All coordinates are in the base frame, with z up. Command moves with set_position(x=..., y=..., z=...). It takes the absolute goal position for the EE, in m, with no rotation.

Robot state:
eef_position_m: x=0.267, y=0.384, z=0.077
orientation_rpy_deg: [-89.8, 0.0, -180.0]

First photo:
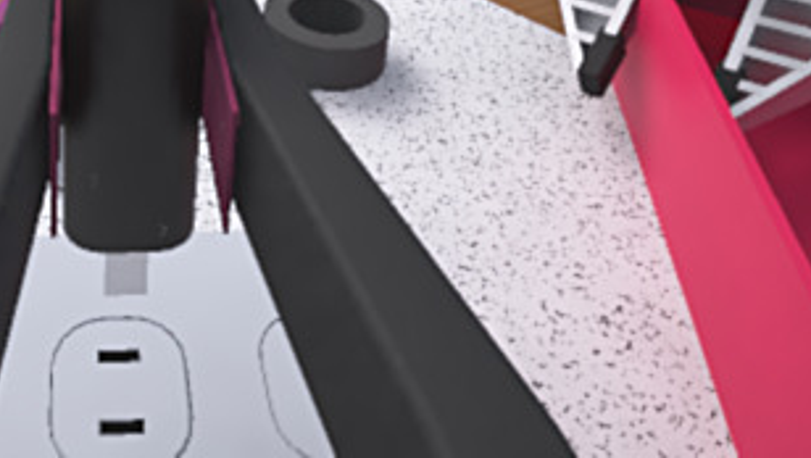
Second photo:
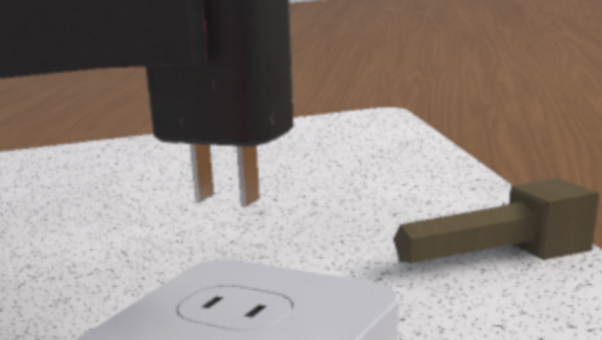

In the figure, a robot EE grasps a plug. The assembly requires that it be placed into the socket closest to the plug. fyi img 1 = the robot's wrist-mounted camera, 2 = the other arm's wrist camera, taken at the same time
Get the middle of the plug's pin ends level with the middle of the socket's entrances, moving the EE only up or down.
set_position(x=0.267, y=0.384, z=0.049)
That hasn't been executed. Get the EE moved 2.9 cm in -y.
set_position(x=0.267, y=0.355, z=0.077)
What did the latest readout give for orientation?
[-89.8, 0.0, -180.0]
